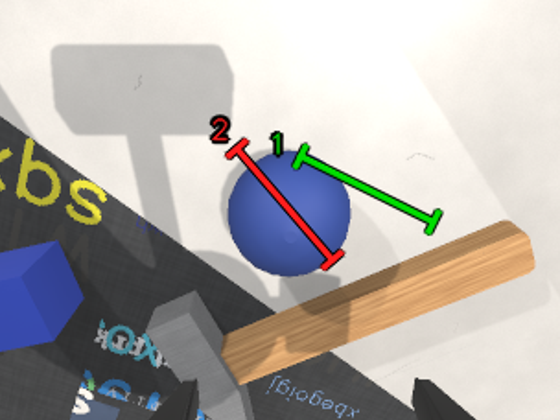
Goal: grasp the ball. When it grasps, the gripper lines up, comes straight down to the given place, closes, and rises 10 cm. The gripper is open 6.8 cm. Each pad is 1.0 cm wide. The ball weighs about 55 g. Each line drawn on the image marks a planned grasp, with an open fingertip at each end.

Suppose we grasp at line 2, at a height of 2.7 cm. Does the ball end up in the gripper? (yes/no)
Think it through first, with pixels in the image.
Open fingertips: (236, 148) and (332, 260)
Way in: clear.
The fingers overlap it by 2.9 cm from their tips.
Width at the pads: 5.5 cm
Once gripped, the pads press on it head-on.
Weight: about 55 g
Center of mass: (288, 215), 0.2 cm horizontally from the middle of where it's gripped
The pads can hold that.
Answer: yes
